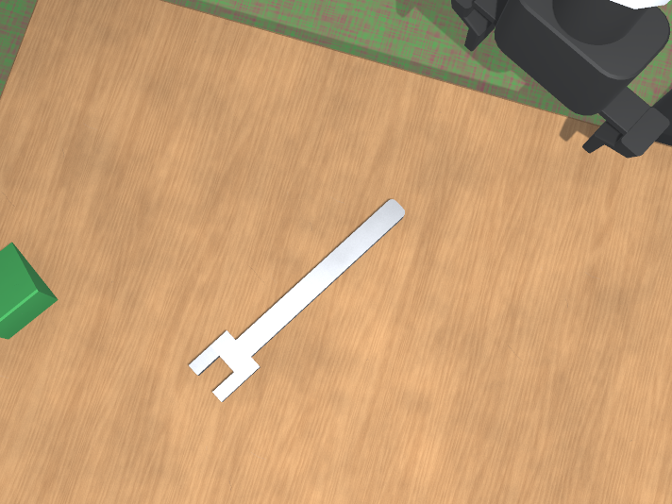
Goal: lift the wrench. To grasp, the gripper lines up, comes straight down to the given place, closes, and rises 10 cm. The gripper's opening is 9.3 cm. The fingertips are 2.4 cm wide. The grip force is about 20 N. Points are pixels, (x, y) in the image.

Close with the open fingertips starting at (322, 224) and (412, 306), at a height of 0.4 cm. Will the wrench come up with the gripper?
Yes.
